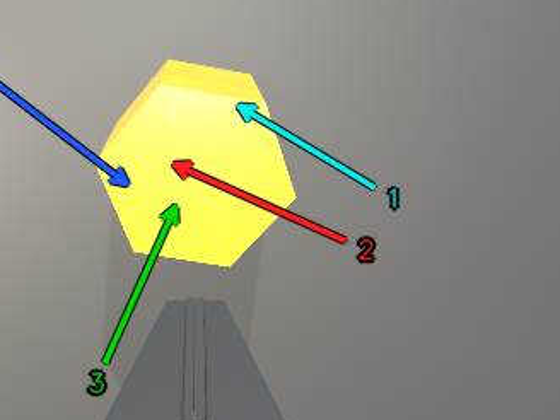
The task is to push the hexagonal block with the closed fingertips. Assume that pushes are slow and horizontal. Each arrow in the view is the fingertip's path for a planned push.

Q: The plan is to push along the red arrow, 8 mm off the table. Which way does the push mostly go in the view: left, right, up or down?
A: left

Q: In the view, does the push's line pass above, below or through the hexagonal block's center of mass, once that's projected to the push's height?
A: Below it

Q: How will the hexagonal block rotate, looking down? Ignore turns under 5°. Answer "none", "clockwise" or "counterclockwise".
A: clockwise
